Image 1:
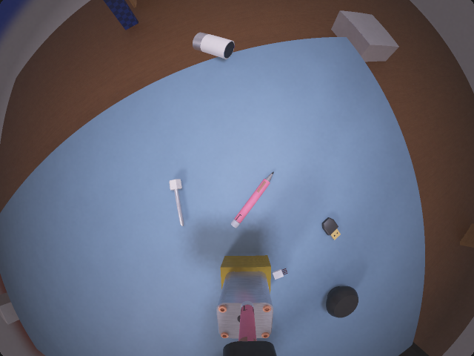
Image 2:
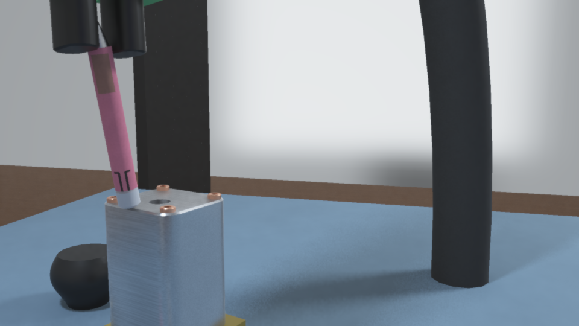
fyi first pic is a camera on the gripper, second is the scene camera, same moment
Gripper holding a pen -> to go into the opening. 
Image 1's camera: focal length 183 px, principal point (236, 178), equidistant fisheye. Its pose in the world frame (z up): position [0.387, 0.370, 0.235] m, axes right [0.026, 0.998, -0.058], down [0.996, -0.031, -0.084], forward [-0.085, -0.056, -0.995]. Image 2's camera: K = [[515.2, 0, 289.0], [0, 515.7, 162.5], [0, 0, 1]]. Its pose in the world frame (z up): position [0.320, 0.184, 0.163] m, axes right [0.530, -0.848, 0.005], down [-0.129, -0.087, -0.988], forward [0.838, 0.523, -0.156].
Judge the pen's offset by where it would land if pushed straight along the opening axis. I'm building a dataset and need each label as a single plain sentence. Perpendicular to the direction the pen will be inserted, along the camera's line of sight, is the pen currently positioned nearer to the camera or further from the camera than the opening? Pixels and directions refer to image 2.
It is positioned nearer to the camera.

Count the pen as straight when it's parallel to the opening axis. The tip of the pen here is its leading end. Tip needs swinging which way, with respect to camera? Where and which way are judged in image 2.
Toward the camera.

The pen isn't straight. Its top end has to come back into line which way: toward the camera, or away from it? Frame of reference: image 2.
away

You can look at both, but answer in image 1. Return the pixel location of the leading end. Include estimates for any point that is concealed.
(247, 305)

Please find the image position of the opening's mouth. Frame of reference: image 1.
(243, 318)

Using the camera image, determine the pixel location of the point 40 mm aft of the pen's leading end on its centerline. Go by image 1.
(247, 331)

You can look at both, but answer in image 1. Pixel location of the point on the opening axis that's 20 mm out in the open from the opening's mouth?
(242, 334)

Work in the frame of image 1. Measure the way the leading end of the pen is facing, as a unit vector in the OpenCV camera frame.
[0.05, 0.25, 0.97]

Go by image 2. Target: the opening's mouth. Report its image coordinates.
(159, 201)

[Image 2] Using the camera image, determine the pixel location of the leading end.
(129, 205)

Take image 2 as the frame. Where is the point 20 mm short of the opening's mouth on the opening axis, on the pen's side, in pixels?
(158, 160)

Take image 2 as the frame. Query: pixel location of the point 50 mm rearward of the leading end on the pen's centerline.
(108, 97)

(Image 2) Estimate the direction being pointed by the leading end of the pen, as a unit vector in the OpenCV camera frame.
[0.09, 0.95, 0.28]

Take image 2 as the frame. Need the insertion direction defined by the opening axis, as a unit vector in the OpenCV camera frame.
[-0.01, 0.99, 0.16]

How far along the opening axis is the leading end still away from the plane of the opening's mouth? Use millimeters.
0.8 mm

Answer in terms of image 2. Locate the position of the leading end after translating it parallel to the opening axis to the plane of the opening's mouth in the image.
(129, 207)

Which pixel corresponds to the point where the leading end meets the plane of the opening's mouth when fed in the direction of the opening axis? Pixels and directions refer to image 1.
(247, 305)

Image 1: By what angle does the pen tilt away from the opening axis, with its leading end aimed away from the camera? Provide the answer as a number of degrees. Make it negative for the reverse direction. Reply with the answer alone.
9
